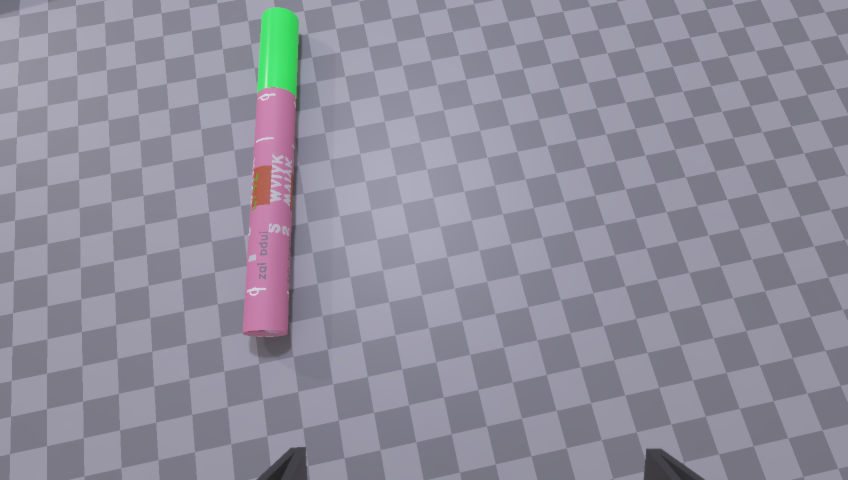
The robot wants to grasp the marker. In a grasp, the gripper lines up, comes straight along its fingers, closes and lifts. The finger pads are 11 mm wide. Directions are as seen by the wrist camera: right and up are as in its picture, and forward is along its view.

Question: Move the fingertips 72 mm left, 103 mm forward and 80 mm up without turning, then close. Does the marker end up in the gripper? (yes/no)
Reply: yes
